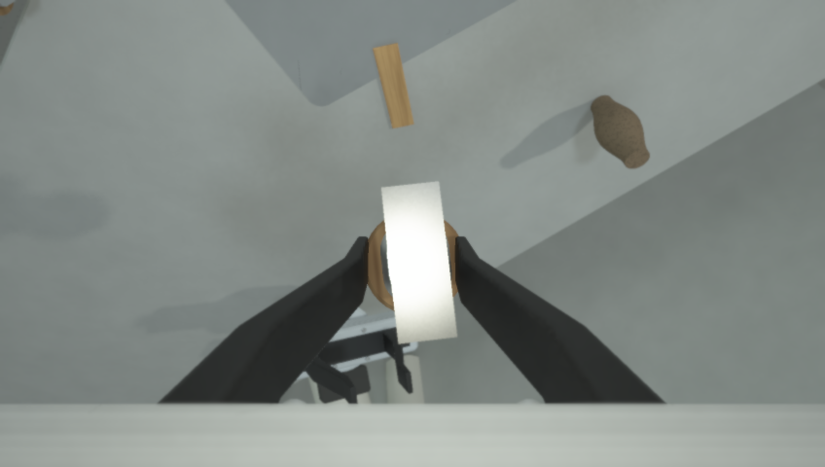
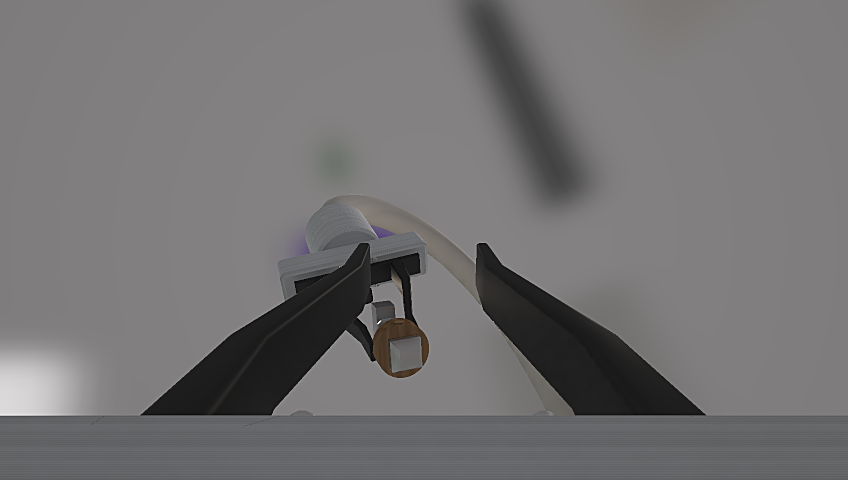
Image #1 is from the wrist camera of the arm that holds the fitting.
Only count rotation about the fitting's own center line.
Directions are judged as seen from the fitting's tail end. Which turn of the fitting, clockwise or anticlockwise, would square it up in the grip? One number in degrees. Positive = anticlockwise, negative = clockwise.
-6

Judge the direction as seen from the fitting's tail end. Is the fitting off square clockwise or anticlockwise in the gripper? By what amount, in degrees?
6° anticlockwise

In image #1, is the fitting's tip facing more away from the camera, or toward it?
away

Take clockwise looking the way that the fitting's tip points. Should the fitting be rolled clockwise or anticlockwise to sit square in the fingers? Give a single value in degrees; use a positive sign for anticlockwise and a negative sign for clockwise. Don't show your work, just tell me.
-6

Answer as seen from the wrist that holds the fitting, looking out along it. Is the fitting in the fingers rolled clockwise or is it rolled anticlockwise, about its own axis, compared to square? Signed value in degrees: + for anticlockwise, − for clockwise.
6
